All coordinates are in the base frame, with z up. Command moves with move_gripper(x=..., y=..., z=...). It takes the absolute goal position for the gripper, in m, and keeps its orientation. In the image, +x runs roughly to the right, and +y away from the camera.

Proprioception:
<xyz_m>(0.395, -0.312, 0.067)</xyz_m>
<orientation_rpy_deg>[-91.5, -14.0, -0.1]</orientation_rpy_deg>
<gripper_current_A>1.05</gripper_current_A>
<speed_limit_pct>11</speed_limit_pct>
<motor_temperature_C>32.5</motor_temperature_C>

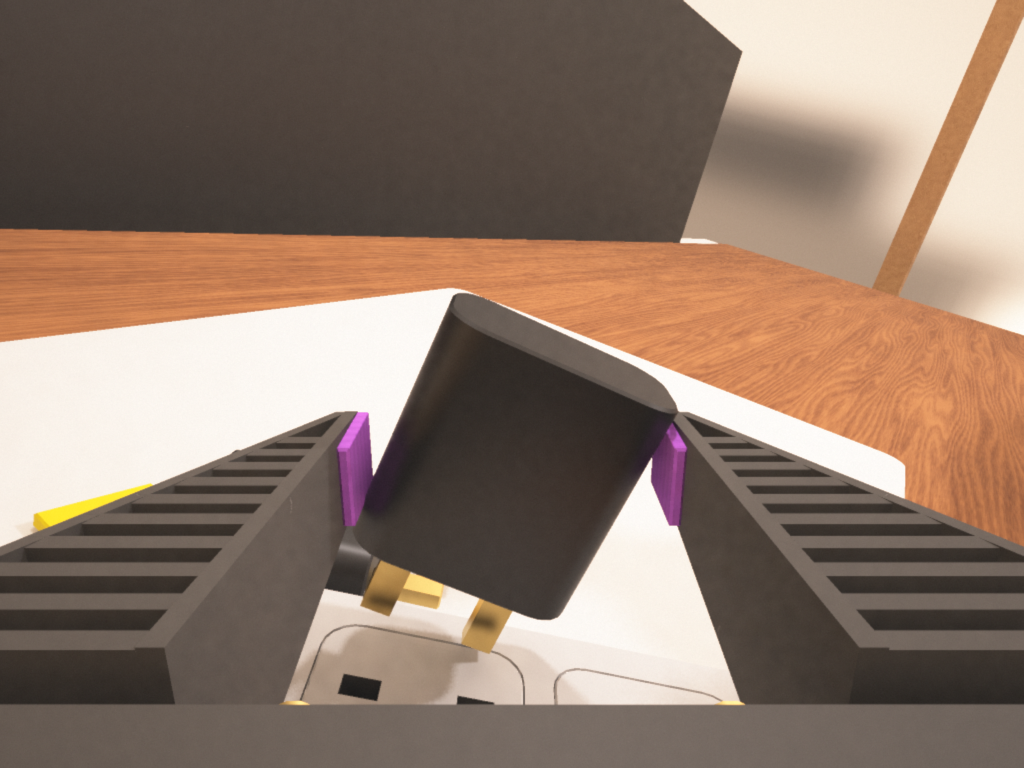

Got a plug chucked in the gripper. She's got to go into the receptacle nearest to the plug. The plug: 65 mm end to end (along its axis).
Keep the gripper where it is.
move_gripper(x=0.395, y=-0.312, z=0.067)
